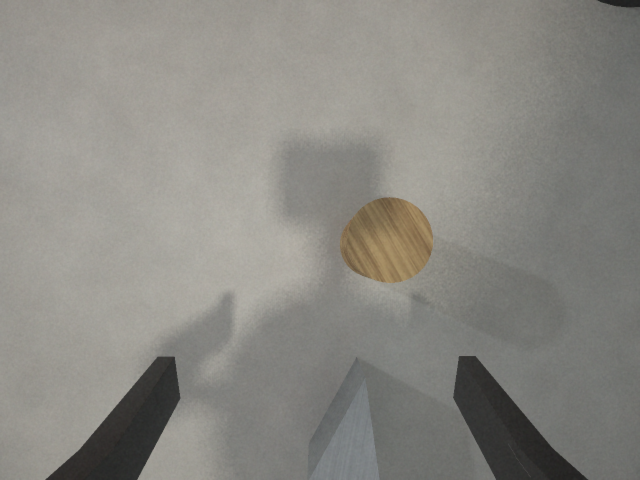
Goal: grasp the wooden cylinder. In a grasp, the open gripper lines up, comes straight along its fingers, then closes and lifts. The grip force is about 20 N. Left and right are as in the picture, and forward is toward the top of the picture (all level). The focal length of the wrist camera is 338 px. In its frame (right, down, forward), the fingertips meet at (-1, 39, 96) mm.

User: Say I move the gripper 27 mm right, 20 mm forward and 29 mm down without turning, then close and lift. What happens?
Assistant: The fingers miss it, and close on air.

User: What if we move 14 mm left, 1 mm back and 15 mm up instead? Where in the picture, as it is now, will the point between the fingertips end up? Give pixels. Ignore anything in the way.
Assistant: (258, 404)
